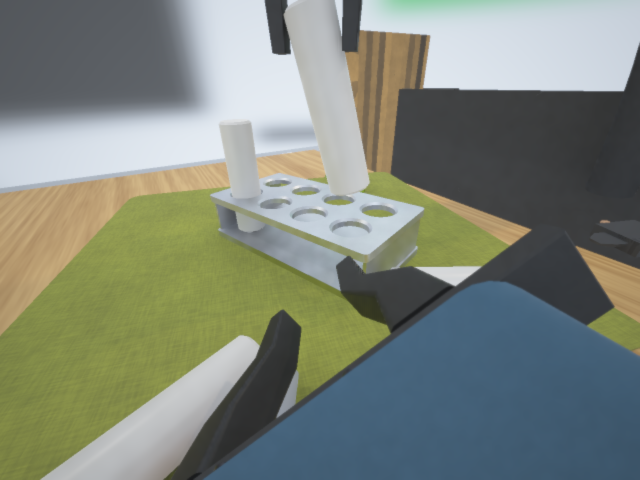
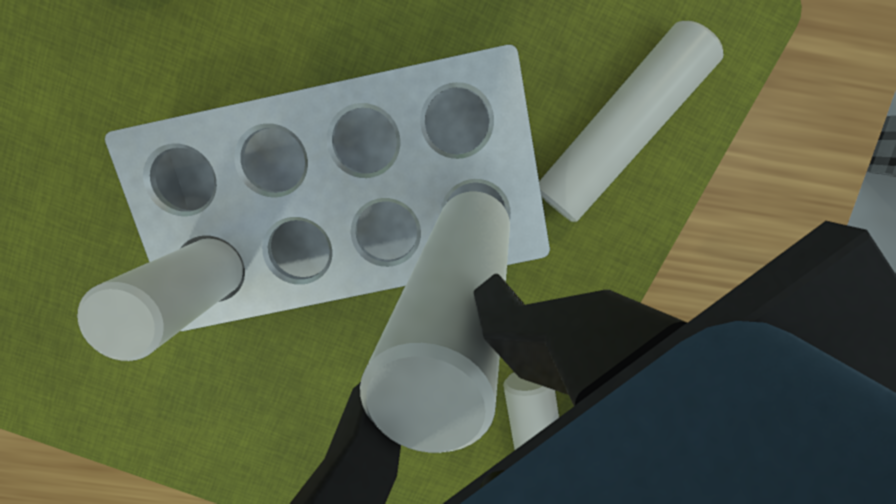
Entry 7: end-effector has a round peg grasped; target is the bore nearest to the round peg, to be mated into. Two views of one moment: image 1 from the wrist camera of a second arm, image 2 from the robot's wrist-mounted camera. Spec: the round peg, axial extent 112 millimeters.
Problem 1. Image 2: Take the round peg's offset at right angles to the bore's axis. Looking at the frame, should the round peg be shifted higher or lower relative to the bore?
Lower
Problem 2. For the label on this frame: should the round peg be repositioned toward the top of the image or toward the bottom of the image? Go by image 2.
Bottom
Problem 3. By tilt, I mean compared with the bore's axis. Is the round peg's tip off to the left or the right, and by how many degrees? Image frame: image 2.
The right, 9°
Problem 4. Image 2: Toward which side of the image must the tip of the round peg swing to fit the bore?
Left
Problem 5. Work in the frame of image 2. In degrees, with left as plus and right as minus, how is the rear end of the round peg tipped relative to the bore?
+9°
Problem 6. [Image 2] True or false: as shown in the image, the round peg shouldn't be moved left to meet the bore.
True
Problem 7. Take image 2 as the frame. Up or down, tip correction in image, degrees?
Down 10°
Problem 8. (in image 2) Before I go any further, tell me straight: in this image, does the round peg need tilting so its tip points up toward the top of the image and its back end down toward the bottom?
No
